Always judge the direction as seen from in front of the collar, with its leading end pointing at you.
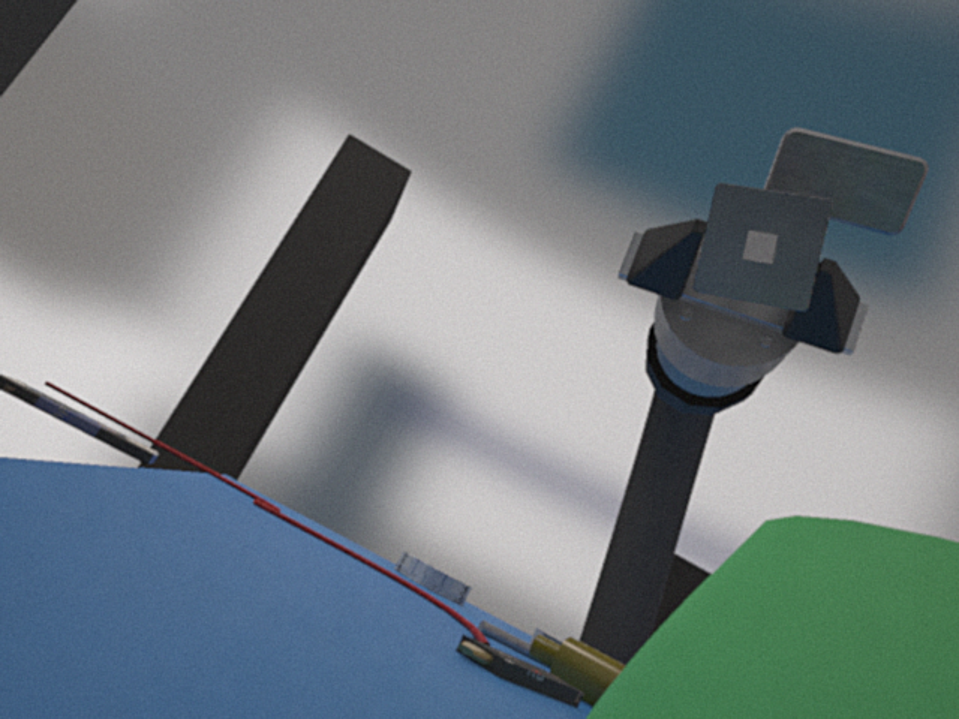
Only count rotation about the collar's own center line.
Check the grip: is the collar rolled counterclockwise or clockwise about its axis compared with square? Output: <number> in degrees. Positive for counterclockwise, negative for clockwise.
8

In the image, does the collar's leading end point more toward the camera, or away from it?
Toward

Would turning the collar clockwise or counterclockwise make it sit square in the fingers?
Clockwise
